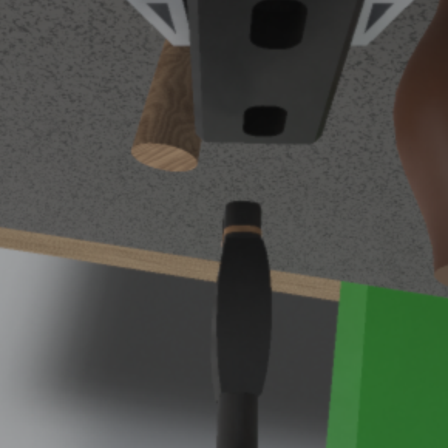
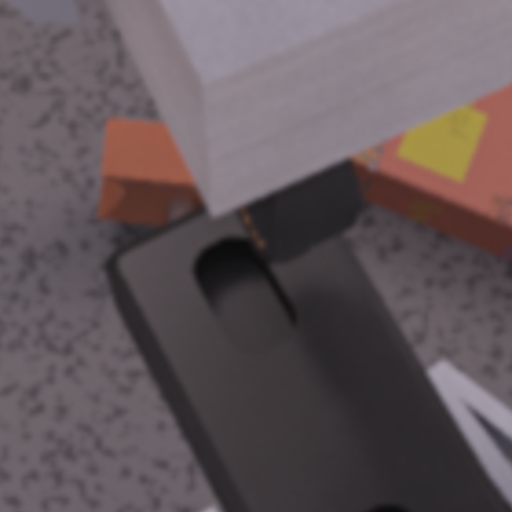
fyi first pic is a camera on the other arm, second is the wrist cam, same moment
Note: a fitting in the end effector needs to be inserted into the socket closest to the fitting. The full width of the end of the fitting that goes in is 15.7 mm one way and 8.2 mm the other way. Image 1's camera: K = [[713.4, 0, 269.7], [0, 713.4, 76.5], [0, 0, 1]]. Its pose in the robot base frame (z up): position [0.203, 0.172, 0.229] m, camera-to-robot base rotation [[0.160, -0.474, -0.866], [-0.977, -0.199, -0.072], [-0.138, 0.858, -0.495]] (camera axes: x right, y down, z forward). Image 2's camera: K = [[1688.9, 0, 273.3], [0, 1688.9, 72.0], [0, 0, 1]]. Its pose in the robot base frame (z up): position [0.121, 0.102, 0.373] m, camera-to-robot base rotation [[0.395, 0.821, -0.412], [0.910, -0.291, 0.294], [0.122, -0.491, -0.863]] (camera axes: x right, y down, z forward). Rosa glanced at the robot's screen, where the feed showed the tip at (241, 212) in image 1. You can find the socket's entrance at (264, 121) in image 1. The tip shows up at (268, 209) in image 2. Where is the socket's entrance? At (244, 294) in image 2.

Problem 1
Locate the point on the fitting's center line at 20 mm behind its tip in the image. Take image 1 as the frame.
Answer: (239, 301)
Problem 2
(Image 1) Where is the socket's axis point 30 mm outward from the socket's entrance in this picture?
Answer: (264, 243)
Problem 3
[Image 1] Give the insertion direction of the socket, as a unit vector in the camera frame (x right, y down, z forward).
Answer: [0.00, -0.88, 0.48]
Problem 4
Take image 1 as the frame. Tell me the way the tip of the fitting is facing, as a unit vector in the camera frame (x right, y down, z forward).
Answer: [0.00, -0.86, 0.50]
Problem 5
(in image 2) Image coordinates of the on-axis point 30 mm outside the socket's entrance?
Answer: (237, 215)
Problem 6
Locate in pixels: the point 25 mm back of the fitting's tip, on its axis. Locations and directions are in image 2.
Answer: (269, 133)
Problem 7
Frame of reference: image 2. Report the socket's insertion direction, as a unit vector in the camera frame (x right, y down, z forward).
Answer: [0.01, 0.44, 0.90]
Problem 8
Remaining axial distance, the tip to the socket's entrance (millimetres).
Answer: 22.3 mm
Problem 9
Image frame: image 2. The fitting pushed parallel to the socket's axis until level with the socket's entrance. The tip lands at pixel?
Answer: (270, 267)
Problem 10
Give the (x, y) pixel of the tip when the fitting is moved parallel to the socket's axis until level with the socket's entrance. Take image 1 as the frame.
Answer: (243, 124)
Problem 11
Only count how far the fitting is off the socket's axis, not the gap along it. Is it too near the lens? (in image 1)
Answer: No
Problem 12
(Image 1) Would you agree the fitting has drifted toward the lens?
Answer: No
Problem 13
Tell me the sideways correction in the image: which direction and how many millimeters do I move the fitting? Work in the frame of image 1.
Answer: Right, 5.2 mm
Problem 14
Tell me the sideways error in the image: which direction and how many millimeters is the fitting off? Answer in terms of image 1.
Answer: Left, 5.2 mm
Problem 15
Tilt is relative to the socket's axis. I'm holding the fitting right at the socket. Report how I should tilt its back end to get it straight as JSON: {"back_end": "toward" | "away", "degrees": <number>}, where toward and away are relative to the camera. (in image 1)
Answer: {"back_end": "away", "degrees": 2}
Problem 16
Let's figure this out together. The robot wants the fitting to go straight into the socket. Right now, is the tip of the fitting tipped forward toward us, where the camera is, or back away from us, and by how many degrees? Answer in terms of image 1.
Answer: Back away from us, 2 degrees.
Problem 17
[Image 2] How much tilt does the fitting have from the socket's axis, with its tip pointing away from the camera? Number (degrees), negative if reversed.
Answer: 1
